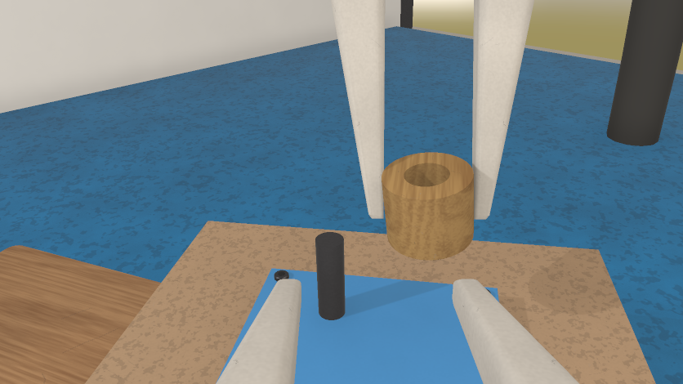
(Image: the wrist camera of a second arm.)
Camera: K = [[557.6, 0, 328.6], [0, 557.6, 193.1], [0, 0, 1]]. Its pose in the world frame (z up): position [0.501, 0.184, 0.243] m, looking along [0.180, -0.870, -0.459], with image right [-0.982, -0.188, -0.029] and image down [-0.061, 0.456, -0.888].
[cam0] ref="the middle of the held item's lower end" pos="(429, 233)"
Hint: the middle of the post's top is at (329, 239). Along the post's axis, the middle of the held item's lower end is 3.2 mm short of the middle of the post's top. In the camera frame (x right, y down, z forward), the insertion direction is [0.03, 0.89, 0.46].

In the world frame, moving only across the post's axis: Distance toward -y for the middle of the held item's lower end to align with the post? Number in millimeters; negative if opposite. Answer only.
-2.7
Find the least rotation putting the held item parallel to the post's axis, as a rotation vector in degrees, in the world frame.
[6, -5, 0]
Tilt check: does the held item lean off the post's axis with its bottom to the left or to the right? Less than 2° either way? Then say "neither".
right
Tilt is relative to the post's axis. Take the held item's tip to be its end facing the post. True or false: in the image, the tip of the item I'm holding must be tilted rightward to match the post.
False
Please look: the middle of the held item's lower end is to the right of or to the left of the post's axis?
right
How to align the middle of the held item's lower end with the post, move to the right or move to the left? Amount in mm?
left, 31.4 mm
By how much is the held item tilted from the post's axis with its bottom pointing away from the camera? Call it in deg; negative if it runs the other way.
6
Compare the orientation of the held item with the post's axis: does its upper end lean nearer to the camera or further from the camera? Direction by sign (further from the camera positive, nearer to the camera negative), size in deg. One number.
-6
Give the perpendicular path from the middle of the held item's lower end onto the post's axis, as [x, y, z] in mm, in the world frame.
[31.2, 2.7, 0.0]
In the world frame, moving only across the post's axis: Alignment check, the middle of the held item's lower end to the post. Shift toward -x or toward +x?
+x
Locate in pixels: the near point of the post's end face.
(328, 247)
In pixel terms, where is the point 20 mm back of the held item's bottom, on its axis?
(427, 178)
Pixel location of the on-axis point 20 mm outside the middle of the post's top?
(327, 183)
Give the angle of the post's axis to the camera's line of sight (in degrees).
58°
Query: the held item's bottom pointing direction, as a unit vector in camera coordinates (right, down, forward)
[0.14, 0.84, 0.53]
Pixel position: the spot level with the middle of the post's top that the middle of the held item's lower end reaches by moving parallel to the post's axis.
(429, 242)
